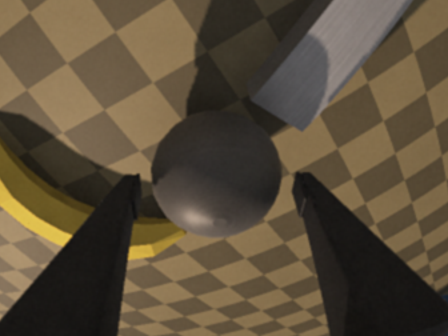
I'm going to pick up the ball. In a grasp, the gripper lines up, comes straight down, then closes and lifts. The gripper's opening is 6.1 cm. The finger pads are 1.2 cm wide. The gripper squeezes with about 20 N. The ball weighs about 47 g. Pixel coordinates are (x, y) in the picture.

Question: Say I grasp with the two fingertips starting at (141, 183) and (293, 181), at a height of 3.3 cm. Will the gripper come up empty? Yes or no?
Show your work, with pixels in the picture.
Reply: Way in: clear.
The fingers overlap it by 2.0 cm from their tips.
Width at the pads: 5.0 cm
Once gripped, the pads press on it about 10° from head-on.
Weight: about 47 g
Center of mass: (216, 174), 0.1 cm horizontally from the middle of where it's gripped
The pads can hold that.
Answer: No
